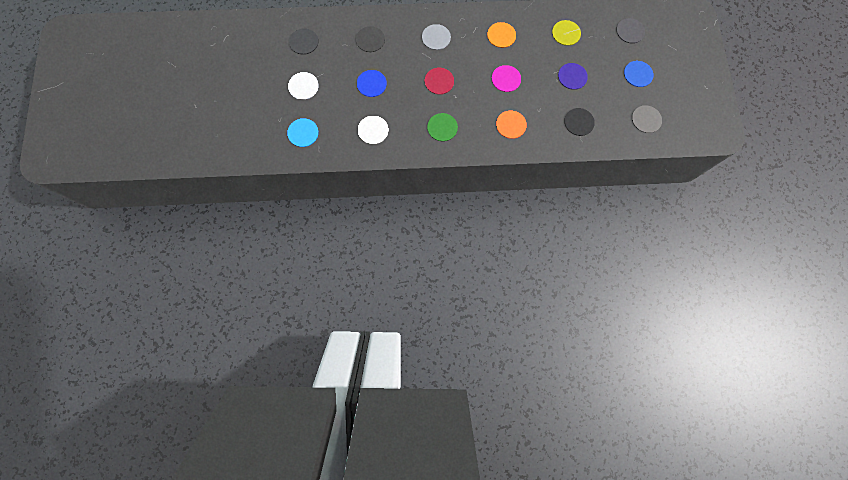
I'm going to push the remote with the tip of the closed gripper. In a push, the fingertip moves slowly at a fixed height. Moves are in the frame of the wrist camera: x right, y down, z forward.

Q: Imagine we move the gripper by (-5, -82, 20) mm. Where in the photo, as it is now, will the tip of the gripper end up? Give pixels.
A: (356, 26)

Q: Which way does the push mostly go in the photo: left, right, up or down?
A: up

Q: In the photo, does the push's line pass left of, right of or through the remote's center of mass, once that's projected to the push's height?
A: Left of it

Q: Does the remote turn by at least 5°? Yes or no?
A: Yes

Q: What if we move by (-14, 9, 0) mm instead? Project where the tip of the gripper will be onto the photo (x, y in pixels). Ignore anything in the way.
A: (302, 410)

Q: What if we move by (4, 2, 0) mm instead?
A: (386, 378)

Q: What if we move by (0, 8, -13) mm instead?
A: (358, 428)
